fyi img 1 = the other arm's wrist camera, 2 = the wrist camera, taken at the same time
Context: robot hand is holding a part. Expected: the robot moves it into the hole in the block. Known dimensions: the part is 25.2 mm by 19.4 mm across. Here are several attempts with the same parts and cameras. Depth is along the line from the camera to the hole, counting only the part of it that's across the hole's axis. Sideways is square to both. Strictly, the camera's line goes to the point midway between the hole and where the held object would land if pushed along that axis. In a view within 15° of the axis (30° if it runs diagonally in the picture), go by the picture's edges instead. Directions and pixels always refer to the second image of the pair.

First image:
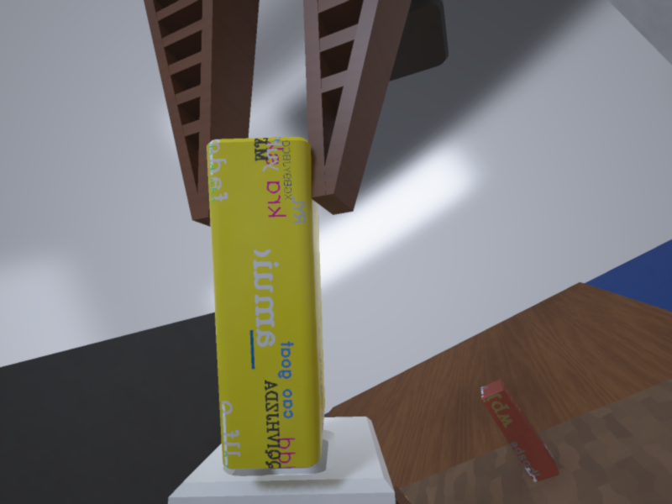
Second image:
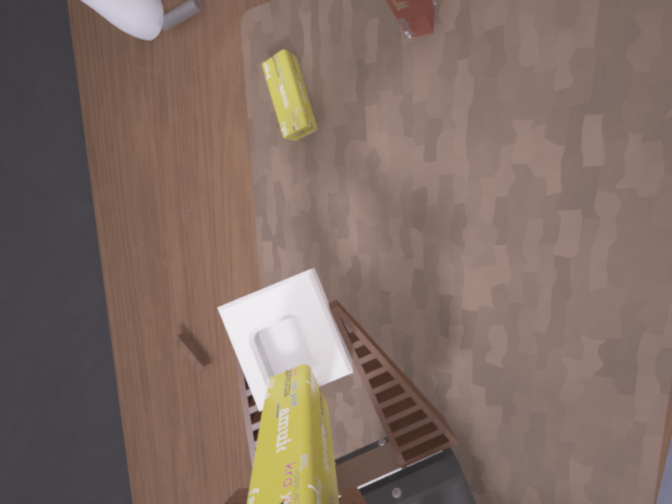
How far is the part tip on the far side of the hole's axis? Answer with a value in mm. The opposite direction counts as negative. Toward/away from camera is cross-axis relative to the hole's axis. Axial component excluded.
11
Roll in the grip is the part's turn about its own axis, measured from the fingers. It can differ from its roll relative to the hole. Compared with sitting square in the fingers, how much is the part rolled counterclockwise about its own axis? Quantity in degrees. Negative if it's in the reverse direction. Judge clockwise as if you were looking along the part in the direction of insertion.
21
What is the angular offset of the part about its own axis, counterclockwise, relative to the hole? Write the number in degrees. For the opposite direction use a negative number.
0
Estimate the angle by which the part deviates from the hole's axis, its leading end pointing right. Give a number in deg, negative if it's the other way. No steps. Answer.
-10
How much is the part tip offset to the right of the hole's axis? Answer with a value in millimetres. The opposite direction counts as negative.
12
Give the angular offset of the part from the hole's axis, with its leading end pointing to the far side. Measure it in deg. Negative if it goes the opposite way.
-12
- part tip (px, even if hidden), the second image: [298, 393]
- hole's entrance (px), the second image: [284, 353]

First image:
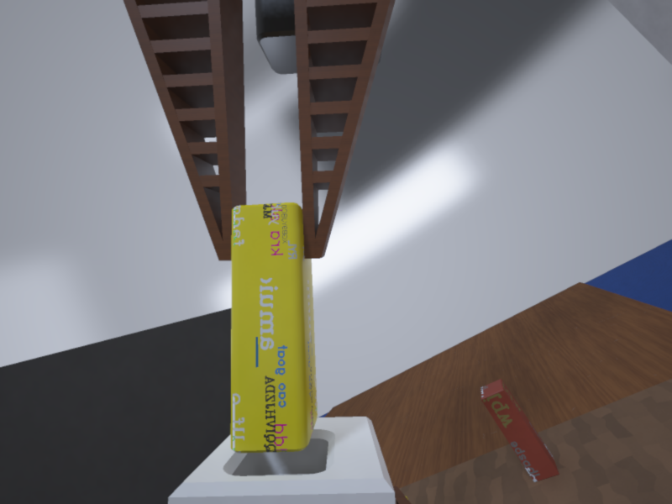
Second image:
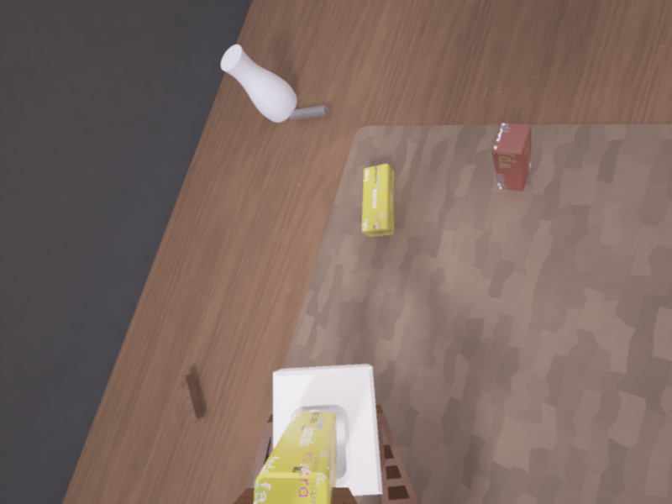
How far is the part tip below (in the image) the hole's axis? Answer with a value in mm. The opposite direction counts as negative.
-2
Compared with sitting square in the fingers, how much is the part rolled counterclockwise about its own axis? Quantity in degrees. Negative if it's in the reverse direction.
0
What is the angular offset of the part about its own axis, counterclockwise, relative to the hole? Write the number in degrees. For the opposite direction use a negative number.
-3
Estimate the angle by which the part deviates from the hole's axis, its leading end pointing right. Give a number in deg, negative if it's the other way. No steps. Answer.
1
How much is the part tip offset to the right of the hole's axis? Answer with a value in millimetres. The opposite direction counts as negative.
-2
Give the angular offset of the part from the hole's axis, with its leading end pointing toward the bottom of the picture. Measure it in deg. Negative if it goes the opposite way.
-3
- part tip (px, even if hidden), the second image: [314, 443]
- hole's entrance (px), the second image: [320, 445]
